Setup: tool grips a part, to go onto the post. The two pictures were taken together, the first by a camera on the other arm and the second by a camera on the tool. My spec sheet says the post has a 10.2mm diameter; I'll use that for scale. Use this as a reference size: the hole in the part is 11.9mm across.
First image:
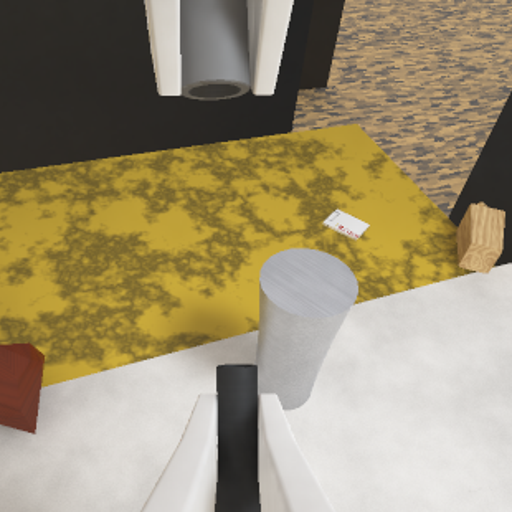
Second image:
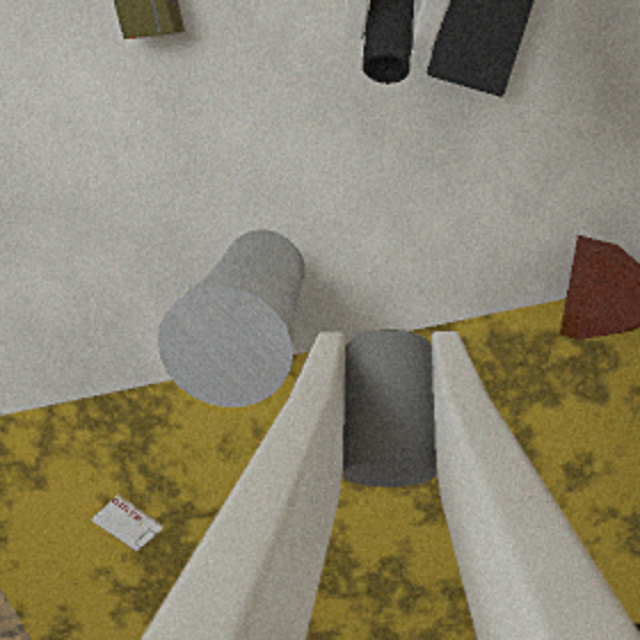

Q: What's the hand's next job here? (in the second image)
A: Swing the part's back end 4 degrees to the left and 10 degrees further from the camera, pivoting on its leading end. Shift the part 4.4 mm to the left and 1.3 mm further from the camera. Then slide it straight on.

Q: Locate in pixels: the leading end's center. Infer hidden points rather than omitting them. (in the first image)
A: (214, 91)

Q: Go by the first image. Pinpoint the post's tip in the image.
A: (236, 365)

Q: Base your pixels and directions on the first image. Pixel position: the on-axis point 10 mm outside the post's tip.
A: (236, 324)

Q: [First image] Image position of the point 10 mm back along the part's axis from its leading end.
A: (211, 39)

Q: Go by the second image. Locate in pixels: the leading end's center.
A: (388, 348)

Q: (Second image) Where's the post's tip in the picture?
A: (385, 69)

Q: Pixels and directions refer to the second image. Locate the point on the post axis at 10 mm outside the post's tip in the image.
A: (382, 109)

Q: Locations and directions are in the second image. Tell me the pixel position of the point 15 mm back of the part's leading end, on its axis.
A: (389, 425)

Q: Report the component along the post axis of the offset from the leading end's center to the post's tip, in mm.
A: 62.0

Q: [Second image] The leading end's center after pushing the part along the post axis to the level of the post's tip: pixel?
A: (406, 66)

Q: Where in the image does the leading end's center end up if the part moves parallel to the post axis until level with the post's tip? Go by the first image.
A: (219, 366)

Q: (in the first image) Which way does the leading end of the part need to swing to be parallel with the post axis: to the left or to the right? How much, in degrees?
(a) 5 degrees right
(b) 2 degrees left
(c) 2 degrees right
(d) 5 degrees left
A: b

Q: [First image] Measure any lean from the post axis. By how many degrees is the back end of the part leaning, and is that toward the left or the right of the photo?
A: 2°, toward the left.
